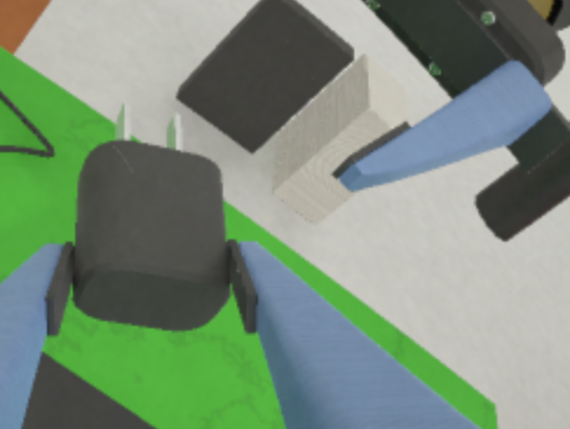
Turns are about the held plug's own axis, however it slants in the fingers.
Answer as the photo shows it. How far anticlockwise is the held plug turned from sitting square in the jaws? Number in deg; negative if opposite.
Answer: -19
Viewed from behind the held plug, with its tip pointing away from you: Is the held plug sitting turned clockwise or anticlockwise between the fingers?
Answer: Clockwise
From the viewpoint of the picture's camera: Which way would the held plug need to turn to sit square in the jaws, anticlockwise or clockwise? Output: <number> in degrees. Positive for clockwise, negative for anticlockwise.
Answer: -19
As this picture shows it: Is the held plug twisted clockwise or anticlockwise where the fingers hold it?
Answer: Clockwise
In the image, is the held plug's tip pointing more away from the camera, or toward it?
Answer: Away
